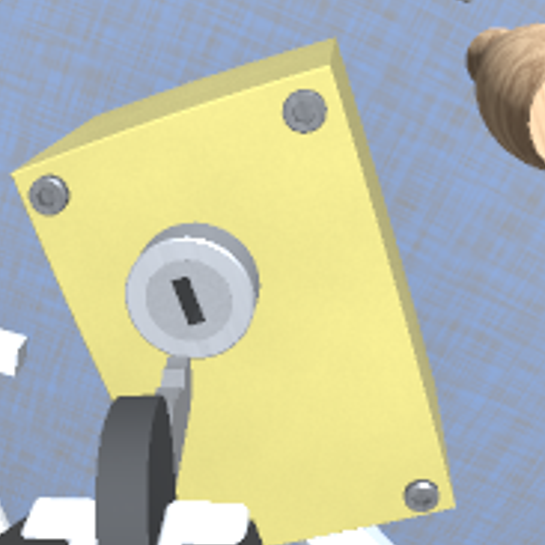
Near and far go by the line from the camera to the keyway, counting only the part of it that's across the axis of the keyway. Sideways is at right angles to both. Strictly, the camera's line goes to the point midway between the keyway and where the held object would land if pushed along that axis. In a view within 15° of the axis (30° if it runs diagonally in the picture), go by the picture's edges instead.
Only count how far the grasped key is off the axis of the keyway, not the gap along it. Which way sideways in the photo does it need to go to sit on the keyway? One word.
left
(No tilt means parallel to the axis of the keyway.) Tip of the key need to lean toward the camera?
Yes
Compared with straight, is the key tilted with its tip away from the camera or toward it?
It's tilted with its tip away from the camera.
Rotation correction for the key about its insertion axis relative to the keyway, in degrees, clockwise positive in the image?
-17
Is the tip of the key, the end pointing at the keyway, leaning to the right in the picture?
No
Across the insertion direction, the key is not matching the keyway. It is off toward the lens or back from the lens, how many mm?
Toward the lens, 2.2 mm.
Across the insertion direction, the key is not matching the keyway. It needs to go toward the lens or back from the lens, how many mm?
Back from the lens, 2.2 mm.
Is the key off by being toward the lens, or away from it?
Toward the lens, 2.2 mm.
